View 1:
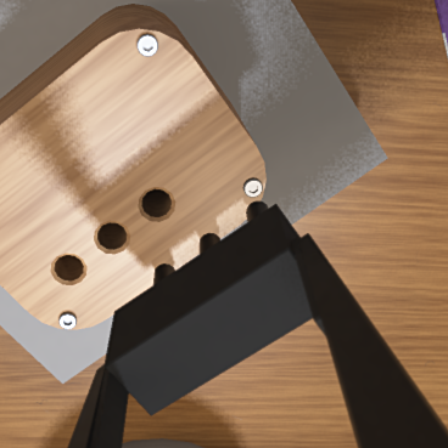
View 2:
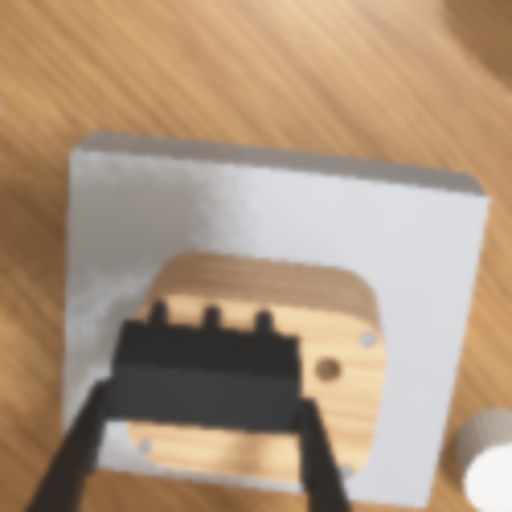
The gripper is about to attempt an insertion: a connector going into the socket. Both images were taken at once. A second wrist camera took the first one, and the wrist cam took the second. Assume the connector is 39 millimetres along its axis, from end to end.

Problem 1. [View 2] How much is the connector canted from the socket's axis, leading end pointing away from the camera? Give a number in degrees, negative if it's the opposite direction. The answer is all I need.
-4
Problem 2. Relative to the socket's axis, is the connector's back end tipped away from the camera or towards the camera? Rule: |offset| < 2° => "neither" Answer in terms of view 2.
Away
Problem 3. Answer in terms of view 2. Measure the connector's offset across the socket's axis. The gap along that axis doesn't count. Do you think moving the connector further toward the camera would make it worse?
Yes
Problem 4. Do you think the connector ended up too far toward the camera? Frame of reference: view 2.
Yes
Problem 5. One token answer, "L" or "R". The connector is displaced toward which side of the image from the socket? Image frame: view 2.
L
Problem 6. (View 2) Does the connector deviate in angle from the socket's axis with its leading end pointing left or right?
Left
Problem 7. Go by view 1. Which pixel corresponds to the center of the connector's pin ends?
(210, 243)
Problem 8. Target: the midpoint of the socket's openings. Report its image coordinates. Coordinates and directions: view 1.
(112, 237)
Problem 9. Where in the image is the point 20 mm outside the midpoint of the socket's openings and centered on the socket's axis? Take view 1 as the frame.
(113, 280)
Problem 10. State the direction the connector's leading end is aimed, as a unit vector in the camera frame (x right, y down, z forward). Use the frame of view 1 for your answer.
[0.00, -0.48, 0.88]
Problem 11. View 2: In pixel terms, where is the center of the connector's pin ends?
(212, 313)
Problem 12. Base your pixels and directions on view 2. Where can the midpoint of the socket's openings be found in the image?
(277, 365)
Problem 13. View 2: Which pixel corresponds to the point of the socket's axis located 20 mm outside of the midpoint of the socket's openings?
(273, 402)
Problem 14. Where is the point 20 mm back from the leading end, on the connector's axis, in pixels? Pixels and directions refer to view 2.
(208, 354)
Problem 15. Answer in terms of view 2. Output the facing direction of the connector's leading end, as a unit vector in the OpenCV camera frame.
[0.06, -0.50, 0.87]
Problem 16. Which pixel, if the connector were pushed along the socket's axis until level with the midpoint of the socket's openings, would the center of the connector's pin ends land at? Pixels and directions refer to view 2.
(214, 307)
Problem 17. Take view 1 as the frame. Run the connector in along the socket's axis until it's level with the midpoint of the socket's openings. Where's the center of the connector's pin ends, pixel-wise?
(208, 236)
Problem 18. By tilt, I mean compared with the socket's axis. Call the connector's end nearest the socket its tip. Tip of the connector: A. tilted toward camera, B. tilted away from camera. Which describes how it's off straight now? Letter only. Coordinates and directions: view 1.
B
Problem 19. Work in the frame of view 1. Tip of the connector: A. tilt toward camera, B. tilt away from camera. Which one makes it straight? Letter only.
A
